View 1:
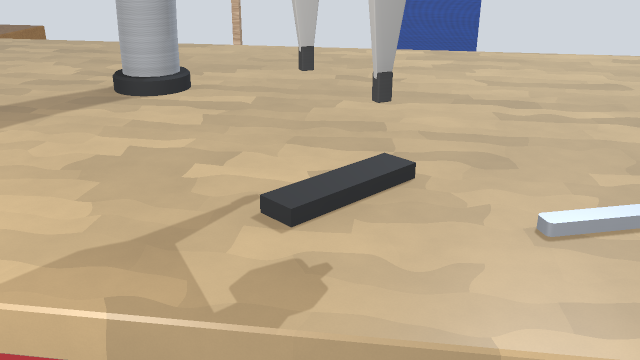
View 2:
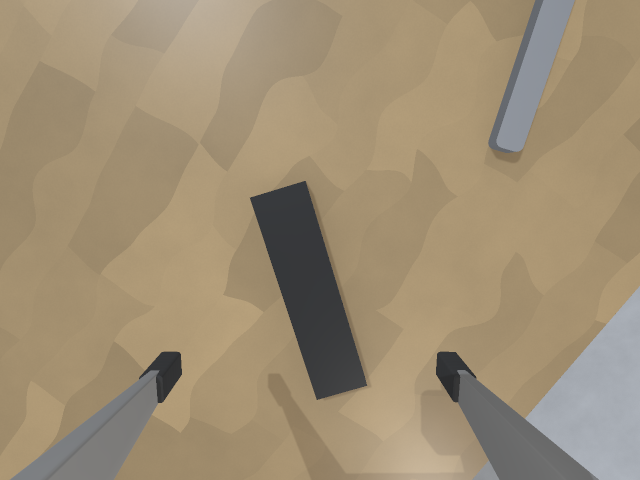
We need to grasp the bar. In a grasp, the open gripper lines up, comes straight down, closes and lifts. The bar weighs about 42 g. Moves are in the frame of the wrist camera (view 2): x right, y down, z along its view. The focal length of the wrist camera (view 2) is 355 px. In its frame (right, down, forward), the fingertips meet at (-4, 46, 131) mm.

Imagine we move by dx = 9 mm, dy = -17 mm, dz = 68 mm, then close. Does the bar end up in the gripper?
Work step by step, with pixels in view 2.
Open fingertips: (245, 291) and (411, 291)
Their height above the table: 8 mm
Way in: clear.
The fingers overlap it by 5 mm from their tips.
Width at the pads: 32 mm
Once gripped, the pads press on it about 15° from head-on.
Weight: about 42 g
Center of mass: (311, 292), 2 mm horizontally from the middle of where it's gripped
The pads can hold that.
Answer: Yes
